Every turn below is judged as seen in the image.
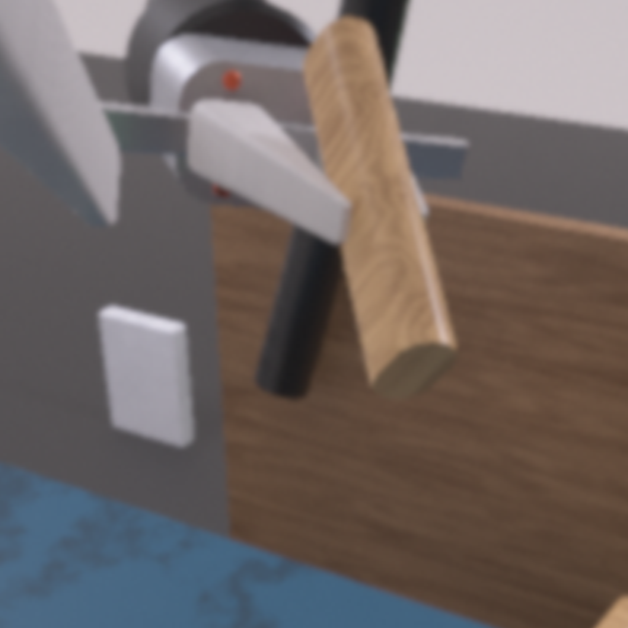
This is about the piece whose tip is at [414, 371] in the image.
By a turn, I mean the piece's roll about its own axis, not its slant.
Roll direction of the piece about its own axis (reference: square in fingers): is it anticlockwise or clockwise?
clockwise
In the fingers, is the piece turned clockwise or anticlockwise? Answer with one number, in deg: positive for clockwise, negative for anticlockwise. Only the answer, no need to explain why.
14
